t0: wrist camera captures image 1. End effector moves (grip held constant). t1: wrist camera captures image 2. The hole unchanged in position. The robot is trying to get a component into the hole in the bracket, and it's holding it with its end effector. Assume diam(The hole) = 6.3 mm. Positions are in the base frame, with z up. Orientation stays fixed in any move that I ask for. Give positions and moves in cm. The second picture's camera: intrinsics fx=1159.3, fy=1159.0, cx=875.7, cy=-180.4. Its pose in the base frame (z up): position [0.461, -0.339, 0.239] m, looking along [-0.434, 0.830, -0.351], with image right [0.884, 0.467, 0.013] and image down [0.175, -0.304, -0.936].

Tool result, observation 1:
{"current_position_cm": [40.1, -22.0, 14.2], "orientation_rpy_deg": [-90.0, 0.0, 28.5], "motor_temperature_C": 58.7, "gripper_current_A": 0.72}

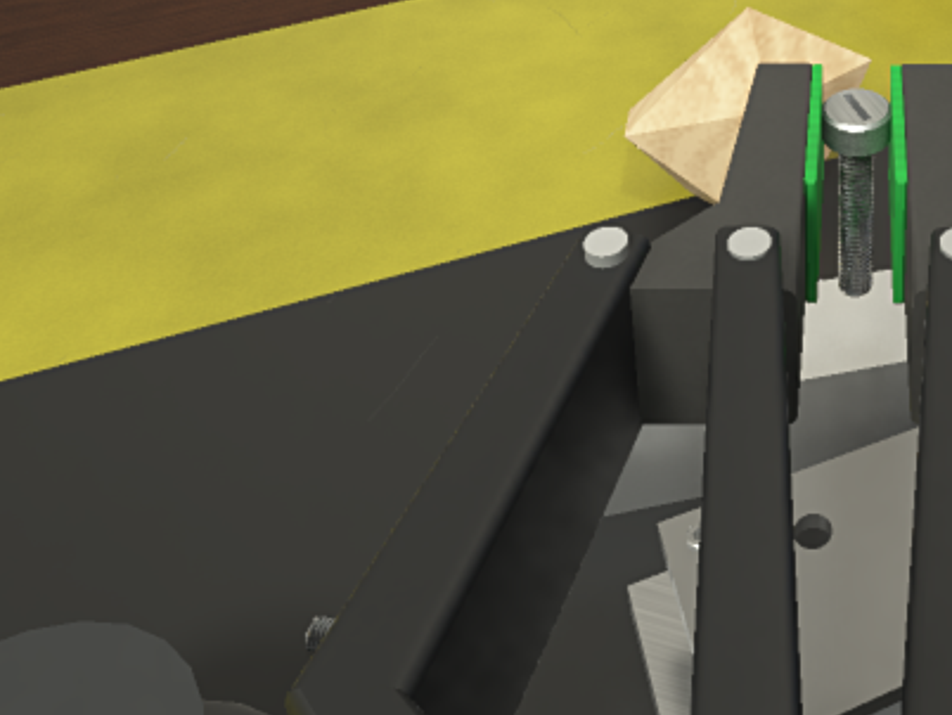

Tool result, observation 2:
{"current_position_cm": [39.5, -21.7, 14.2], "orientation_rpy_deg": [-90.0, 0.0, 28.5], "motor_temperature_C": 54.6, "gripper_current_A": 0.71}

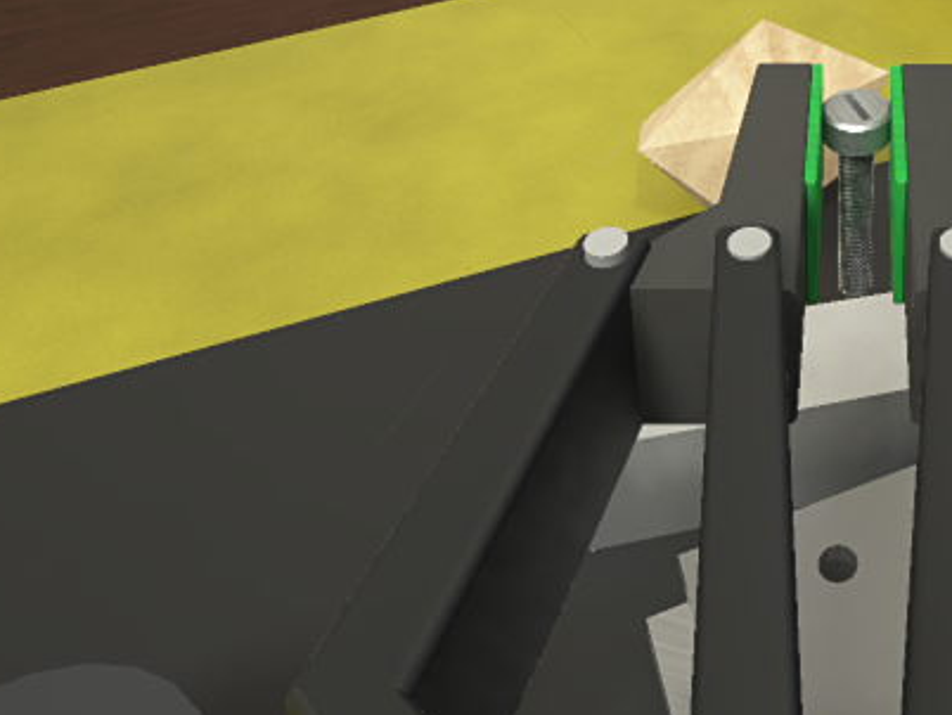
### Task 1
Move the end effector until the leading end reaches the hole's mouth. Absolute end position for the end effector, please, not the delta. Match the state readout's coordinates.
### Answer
[39.4, -22.0, 8.9]

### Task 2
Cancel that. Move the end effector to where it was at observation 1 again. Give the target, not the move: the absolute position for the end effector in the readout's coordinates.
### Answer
[40.1, -22.0, 14.2]

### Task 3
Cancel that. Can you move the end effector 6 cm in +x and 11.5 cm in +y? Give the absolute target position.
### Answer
[45.5, -10.2, 14.2]
